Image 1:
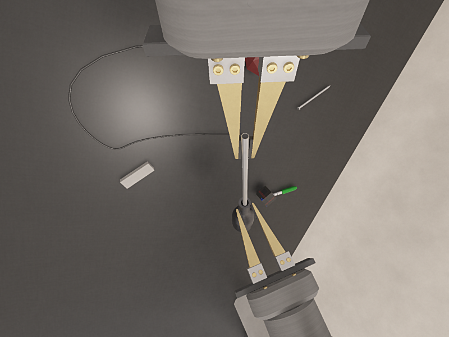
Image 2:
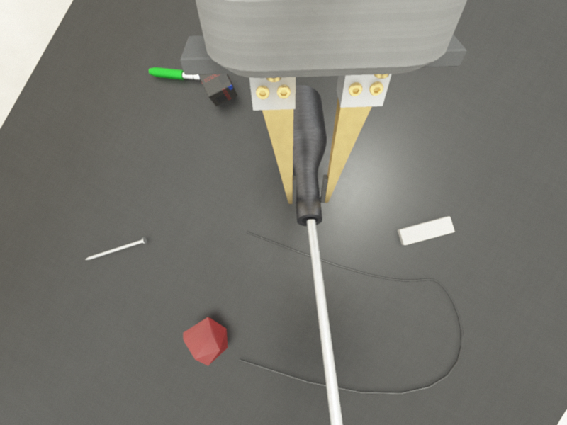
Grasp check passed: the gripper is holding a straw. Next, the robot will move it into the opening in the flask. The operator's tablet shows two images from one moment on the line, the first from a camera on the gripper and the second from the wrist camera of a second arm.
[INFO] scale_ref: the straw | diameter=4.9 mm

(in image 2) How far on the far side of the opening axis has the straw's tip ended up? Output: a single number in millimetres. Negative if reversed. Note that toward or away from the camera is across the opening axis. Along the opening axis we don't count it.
-1.7
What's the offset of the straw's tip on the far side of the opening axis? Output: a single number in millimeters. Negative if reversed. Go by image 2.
-1.7
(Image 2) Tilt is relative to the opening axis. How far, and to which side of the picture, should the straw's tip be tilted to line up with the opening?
2.0° to the right
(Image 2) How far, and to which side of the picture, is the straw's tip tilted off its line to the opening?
2.0° to the left
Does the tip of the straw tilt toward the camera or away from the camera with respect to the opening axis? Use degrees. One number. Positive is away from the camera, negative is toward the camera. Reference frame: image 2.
-0.9
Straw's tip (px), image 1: (244, 203)
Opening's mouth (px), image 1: (244, 202)
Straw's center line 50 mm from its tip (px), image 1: (244, 188)
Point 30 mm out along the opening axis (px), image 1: (245, 194)
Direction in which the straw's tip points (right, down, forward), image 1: [0.08, 0.44, 0.89]
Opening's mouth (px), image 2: (309, 220)
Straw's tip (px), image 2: (311, 221)
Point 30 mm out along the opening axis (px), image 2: (313, 269)
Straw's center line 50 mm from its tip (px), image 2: (322, 310)
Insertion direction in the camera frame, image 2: [-0.03, -0.87, 0.50]
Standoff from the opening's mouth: 1.5 mm
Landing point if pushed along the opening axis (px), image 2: (310, 219)
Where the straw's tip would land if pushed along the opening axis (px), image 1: (244, 204)
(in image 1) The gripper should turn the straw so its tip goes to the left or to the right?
So the tip goes to the left.
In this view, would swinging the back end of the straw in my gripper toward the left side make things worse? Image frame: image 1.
Yes
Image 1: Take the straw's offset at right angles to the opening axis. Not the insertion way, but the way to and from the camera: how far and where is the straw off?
1.9 mm too close to the camera
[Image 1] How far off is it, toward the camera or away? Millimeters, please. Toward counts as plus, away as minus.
+1.9 mm
